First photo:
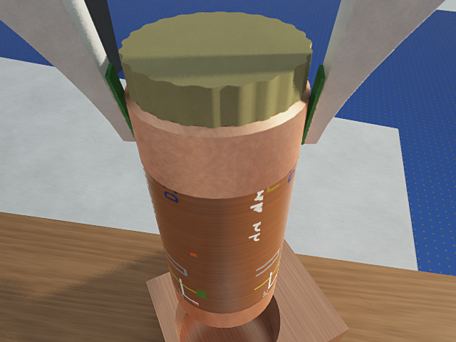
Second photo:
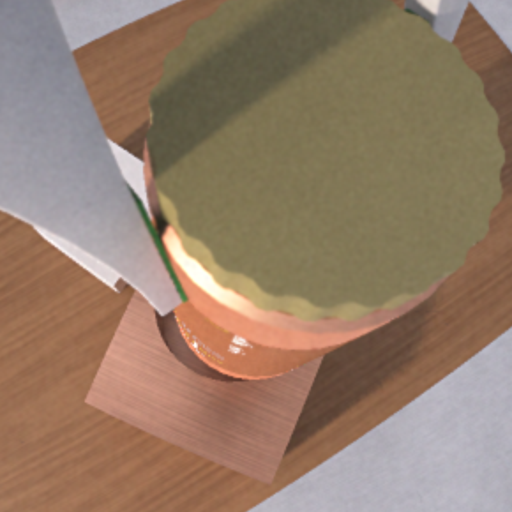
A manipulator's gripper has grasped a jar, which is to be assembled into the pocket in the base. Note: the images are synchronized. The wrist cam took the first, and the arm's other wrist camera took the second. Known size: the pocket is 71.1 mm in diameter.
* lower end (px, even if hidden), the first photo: [224, 276]
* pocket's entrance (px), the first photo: [227, 315]
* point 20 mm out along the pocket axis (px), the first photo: [228, 302]
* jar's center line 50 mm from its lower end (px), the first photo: [222, 227]
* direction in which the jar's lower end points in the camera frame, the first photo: [0.01, 0.73, 0.68]
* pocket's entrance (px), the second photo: [232, 303]
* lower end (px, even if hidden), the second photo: [253, 300]
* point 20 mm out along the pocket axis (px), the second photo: [232, 295]
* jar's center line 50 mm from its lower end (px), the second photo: [267, 269]
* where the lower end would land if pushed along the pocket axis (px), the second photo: [249, 315]
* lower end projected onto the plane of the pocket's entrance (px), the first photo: [224, 301]
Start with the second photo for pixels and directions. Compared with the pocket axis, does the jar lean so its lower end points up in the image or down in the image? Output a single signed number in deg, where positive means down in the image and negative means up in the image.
0
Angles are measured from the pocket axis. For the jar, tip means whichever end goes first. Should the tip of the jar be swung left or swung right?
It should be swung right.
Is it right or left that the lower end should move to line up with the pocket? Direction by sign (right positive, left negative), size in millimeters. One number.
-8.1
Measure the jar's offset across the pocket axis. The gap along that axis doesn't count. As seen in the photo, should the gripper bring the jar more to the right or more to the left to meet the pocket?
It should bring it more to the left.
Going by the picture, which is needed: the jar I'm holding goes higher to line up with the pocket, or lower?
higher
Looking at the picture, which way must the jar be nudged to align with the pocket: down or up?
Up
